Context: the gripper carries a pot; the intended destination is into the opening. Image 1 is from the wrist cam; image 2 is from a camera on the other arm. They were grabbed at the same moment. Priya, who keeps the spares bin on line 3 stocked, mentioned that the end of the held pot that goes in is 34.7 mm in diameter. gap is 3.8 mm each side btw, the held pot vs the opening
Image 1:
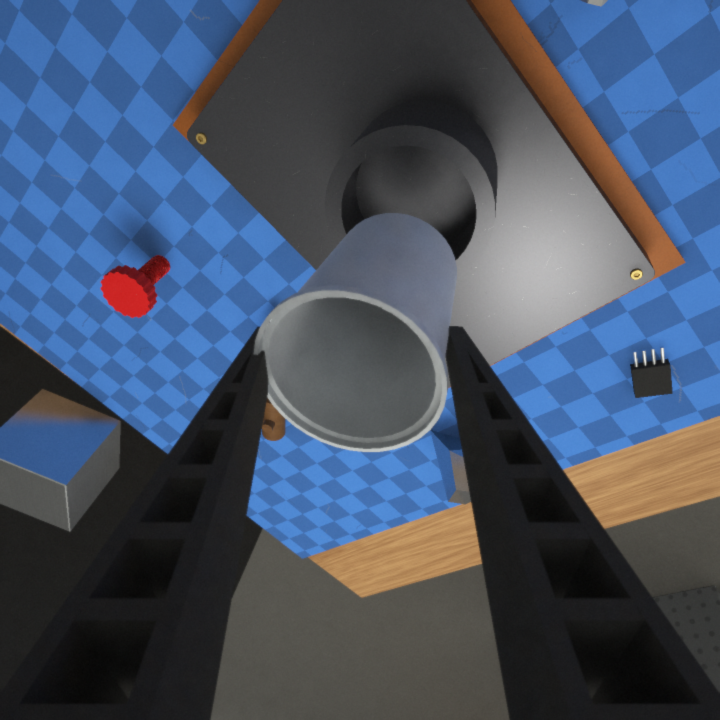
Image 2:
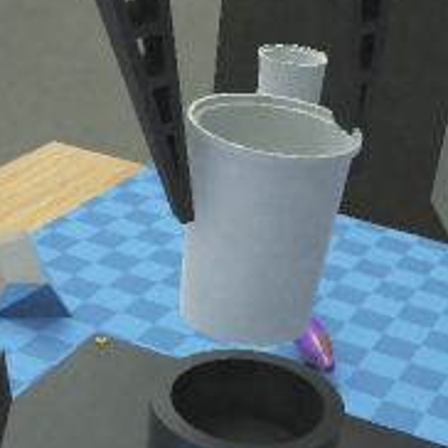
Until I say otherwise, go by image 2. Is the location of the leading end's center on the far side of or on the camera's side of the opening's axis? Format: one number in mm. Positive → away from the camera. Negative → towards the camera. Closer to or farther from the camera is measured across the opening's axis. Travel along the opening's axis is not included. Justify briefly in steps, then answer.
Image 2: leading end at (244, 311), opening at (248, 399)
Image 1: leading end at (395, 272), opening at (406, 216)
Let g be the gap along the axis, d the offset away from image 2's camera, and s the offset to the right in image 2
s ≈ -3.8 mm
In image 2 it looks 22.8 mm out along the axis: 0.84 g + 0.54 d = 22.8
In image 1 it looks 15.3 mm out along the axis: 0.4 g + 0.91 d - 0.12 s = 15.3
Solving: g = 23.2 mm, d = 6.1 mm
Answer: 6.1
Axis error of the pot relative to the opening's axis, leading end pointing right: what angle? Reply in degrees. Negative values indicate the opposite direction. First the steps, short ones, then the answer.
Leading end at (244, 311)
50 mm back along its center line: (274, 127)
If it were straight, that would be at (267, 124)
The difference has a component of 7.9 px right
At about 4.24 px/mm, that's 7.9 / 4.24 = 1.9 mm
Its back end leans asin(1.9 / 50) = 2° that way, so its leading end points left
Answer: -2
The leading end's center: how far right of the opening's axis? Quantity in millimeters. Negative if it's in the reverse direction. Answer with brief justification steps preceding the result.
Leading end at (244, 311), opening at (248, 399)
Gap along the axis ≈ 23.3 mm
Pushed straight in, it lands at (235, 385)
Its miss has a component of 14.0 px left
Scale that way ≈ 3.64 px/mm
Offset = 14.0 / 3.64 = 3.8 mm
Answer: -3.8
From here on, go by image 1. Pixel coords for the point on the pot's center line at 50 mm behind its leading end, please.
(347, 377)
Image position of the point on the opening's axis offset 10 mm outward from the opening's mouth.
(401, 229)
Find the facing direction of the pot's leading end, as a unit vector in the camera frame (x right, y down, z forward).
[0.25, -0.57, 0.78]
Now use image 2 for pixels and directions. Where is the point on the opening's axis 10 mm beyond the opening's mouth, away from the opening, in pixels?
(252, 367)
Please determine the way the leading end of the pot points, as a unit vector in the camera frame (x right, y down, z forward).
[-0.14, 0.81, 0.57]
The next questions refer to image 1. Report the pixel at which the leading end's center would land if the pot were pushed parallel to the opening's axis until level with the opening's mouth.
(408, 238)
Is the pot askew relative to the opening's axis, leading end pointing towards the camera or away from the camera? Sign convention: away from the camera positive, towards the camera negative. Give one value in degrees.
1
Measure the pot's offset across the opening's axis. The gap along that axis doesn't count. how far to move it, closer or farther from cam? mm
closer, 6.5 mm
